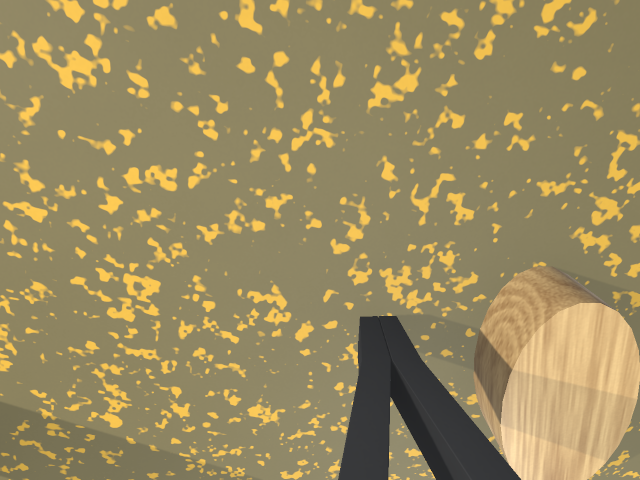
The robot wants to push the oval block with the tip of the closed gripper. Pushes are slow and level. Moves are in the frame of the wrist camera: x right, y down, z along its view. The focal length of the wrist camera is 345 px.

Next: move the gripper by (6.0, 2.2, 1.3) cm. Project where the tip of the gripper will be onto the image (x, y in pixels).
(560, 391)

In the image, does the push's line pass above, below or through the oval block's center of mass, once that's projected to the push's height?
Through it

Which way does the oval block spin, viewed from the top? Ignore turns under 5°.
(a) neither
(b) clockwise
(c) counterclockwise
a
